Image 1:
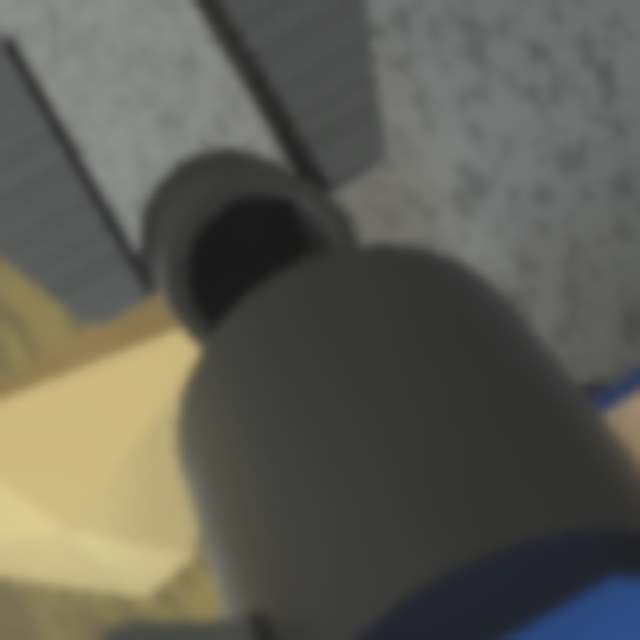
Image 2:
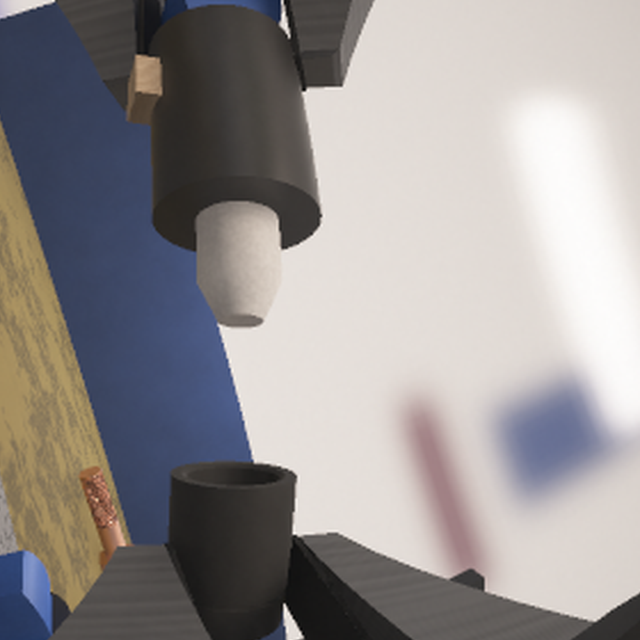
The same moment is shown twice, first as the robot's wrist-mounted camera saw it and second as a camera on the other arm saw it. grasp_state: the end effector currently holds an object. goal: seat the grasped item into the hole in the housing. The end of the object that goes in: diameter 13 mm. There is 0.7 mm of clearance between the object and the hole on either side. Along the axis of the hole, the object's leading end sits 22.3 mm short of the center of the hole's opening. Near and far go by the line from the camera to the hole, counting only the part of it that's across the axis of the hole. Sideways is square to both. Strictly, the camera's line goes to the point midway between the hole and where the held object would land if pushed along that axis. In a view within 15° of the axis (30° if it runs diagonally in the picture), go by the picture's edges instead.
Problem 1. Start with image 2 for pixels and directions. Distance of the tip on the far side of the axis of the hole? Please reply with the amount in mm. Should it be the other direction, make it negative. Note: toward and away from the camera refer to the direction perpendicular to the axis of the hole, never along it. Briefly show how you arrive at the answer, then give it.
Image 2: tip at [240, 321], hole at [233, 473]
Image 1: tip at [307, 319], hole at [265, 271]
Let g be the gap along the axis, d the offset away from image 2's camera, and s the offset to the right in image 2
s ≈ 0.7 mm
In image 2 it looks 21.8 mm out along the axis: 0.98 g + 0.21 d = 21.8
In image 1 it looks 5.1 mm out along the axis: 0.25 g + 0.76 d - 0.6 s = 5.1
Solving: g = 22.3 mm, d = -0.1 mm
Answer: -0.1
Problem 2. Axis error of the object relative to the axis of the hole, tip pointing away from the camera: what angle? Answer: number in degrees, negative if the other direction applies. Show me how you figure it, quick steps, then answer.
If it were straight, the object would be seen about 93° from end-on
It's seen about 108° from end-on
Its back end leans 108 - 93 = 15° away from the camera, so its tip points towards the camera
Answer: -15
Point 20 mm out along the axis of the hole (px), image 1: [309, 312]
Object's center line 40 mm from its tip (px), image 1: [465, 614]
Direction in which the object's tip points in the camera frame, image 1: [-0.06, -0.36, 0.93]
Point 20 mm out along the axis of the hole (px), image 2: [236, 337]
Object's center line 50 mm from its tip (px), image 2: [222, 64]
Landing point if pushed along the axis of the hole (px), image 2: [238, 473]
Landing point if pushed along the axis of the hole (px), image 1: [258, 272]
